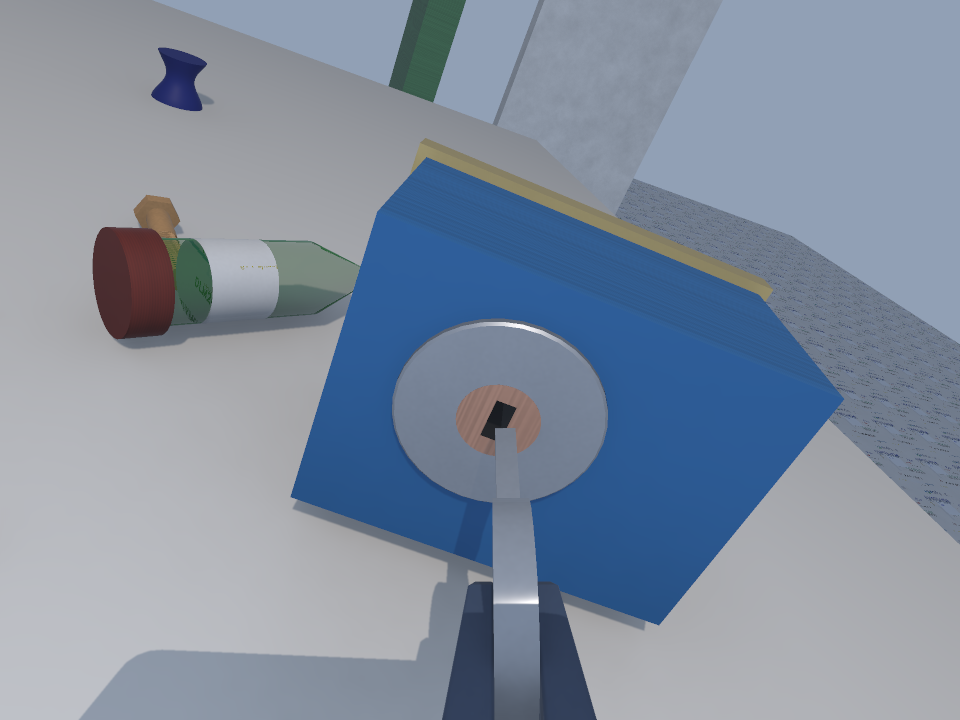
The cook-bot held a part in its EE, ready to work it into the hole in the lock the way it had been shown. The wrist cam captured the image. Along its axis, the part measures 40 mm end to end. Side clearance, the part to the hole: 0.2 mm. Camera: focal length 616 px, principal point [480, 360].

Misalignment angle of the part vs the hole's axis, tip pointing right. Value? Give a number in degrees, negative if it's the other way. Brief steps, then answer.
Tip at [504, 433]
30 mm back along its center line: [512, 618]
If it were straight, that would be at [488, 611]
The difference has a component of 25.0 px right
At about 10.31 px/mm, that's 25.0 / 10.31 = 2.4 mm
Its rear end leans asin(2.4 / 30) = 5° that way, so its tip points left
Answer: -5
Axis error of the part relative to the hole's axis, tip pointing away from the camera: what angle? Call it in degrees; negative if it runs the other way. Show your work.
If it were straight, the part would be seen about 35° from end-on
It's seen about 37° from end-on
Its rear end leans 37 - 35 = 2° away from the camera, so its tip points toward the camera
Answer: -2
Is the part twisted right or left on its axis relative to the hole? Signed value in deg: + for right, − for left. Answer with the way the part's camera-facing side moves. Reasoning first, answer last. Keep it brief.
Across its tip, its midline runs from [494, 433] to [514, 433]
Matched to the hole, that would run from [495, 430] to [513, 436]
So it's rolled about 22° left
Answer: -22
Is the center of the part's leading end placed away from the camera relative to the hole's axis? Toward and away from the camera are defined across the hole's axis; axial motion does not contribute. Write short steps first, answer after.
Tip at [504, 433], hole at [498, 421]
Gap along the axis ≈ 1.8 mm
Pushed straight in, it lands at [505, 425]
Its miss has a component of 3.5 px away from the camera
Scale that way ≈ 5.84 px/mm
Offset = 3.5 / 5.84 = 0.6 mm
Answer: Yes
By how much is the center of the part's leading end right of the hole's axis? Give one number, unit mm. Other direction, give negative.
1.1
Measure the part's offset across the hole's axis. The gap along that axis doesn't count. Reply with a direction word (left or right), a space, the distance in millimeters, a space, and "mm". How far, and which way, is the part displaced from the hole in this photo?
right 1.1 mm
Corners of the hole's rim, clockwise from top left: [496, 400], [516, 407], [499, 442], [480, 435]
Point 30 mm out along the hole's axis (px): [479, 590]
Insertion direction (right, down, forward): [0.09, -0.47, 0.88]
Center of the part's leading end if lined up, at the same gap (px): [497, 428]
